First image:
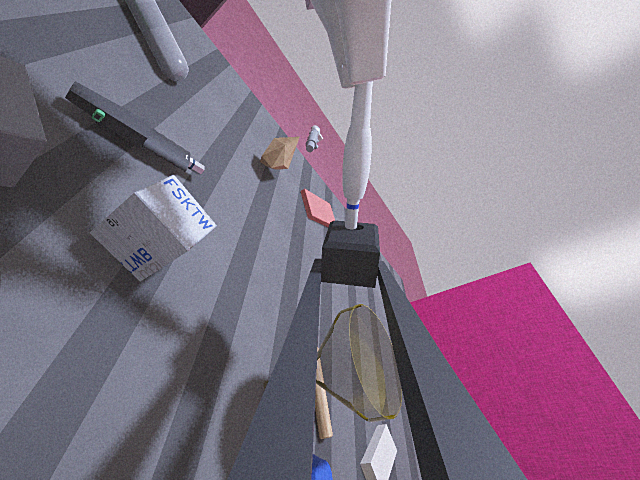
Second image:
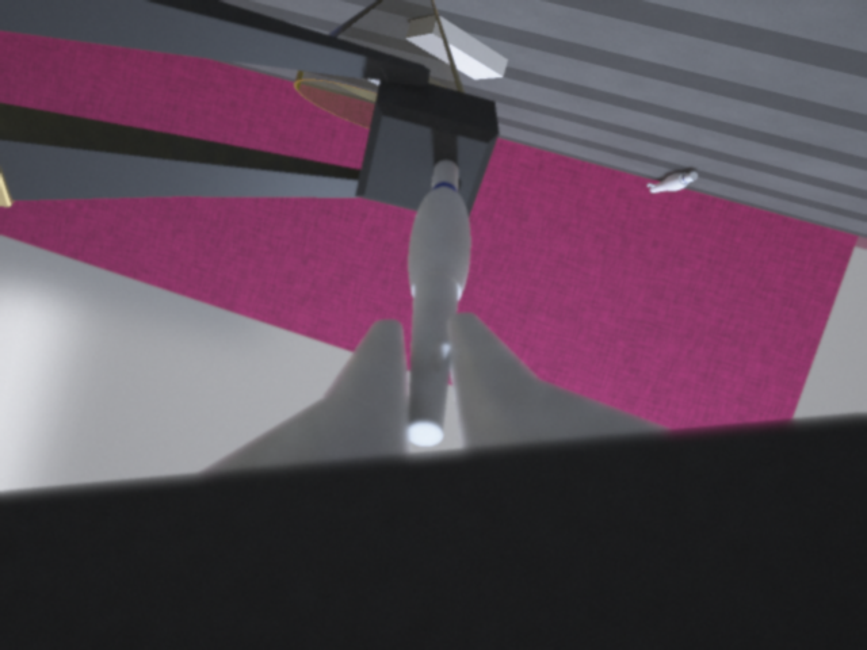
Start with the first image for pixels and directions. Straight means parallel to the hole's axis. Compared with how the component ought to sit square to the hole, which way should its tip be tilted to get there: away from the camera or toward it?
Toward it
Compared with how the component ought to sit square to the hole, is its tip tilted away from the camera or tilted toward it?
Away from the camera
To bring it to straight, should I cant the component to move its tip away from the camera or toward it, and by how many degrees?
Tip toward the camera, 2°
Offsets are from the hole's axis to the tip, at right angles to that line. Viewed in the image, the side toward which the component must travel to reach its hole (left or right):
Right
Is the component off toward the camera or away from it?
toward
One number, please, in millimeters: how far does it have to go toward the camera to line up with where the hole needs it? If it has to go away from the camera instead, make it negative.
-1.1 mm
